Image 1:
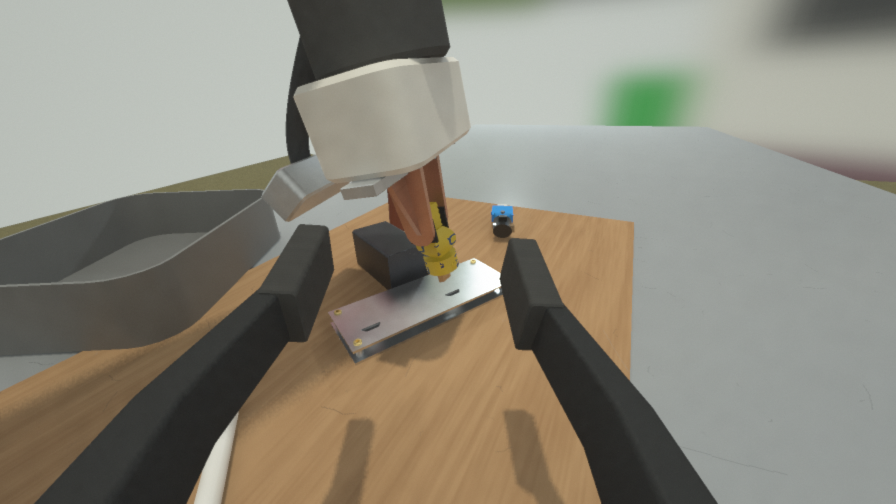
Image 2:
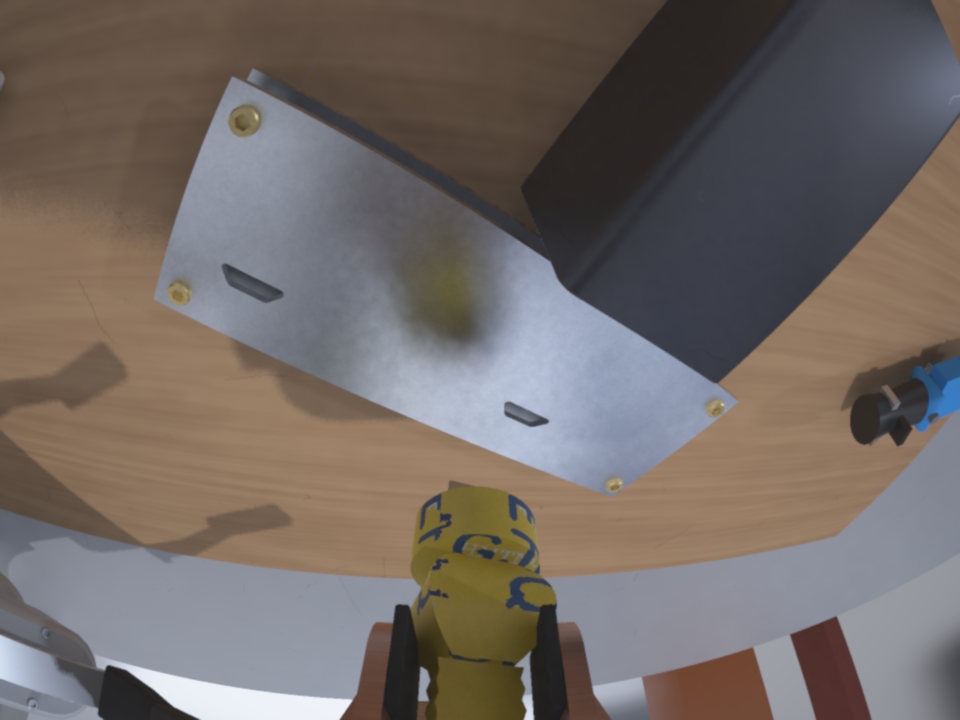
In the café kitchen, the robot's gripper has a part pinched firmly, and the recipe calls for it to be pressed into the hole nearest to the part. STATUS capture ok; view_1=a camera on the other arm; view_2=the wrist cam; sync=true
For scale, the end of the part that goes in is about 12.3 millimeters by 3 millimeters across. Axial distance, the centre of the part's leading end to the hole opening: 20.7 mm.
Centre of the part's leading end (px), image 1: (446, 278)
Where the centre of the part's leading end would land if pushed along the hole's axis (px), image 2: (469, 417)
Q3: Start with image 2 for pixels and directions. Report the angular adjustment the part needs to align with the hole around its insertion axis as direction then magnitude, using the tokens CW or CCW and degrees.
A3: CW 17
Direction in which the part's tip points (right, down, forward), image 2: [0.00, -0.51, 0.86]
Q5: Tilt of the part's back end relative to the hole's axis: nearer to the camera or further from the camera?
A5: Nearer
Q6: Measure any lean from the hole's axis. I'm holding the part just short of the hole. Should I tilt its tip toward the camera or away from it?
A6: Toward the camera.
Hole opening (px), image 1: (453, 293)
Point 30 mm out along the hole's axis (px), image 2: (543, 526)
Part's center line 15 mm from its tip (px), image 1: (441, 260)
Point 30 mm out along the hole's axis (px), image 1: (452, 258)
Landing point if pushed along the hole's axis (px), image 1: (446, 302)
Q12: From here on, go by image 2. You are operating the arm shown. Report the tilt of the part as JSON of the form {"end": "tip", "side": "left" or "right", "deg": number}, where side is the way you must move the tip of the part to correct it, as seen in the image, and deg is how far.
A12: {"end": "tip", "side": "left", "deg": 2}
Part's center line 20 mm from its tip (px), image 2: (475, 570)
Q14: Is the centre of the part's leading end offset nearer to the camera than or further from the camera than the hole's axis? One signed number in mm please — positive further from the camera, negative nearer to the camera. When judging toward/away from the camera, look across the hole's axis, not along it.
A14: -2
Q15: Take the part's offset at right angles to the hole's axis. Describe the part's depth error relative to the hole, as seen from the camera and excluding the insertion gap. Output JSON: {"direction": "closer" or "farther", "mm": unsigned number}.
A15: {"direction": "closer", "mm": 2}
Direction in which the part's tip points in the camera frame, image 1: [0.22, 0.87, 0.44]
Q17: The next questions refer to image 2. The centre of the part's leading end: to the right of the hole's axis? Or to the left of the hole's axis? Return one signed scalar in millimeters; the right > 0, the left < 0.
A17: -13
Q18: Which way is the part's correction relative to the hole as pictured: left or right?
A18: Right
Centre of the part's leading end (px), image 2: (475, 491)
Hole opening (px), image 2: (523, 416)
